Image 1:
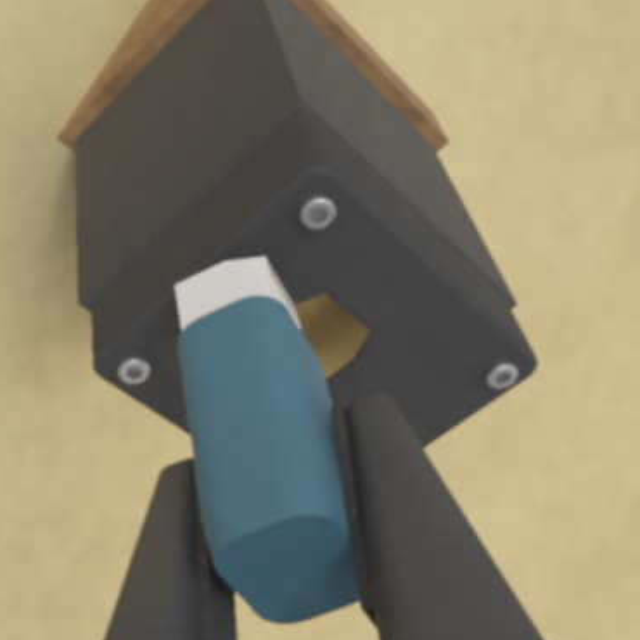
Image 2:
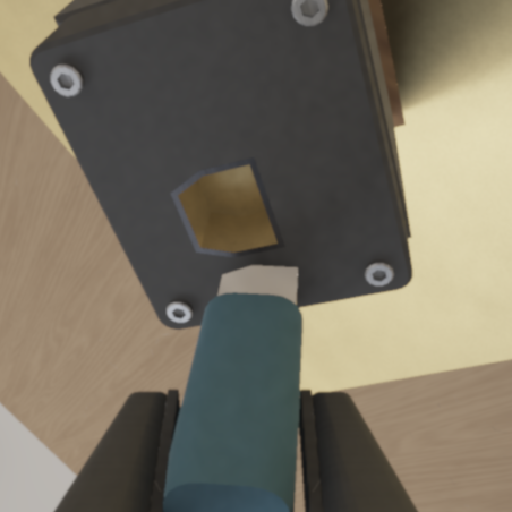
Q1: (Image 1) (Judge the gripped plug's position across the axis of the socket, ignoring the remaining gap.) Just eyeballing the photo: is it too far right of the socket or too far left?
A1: It's too far left.

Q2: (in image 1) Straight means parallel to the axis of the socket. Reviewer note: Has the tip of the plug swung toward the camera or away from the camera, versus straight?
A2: The tip has swung 3° toward the camera.

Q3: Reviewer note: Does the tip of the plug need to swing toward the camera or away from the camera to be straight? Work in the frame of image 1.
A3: The tip needs to swing 3° away from the camera.

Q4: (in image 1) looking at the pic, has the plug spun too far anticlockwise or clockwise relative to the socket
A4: clockwise

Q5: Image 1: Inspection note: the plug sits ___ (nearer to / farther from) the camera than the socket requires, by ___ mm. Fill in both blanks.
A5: Nearer to, 13 mm

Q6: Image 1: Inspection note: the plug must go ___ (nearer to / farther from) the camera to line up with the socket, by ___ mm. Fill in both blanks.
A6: Farther from, 13 mm
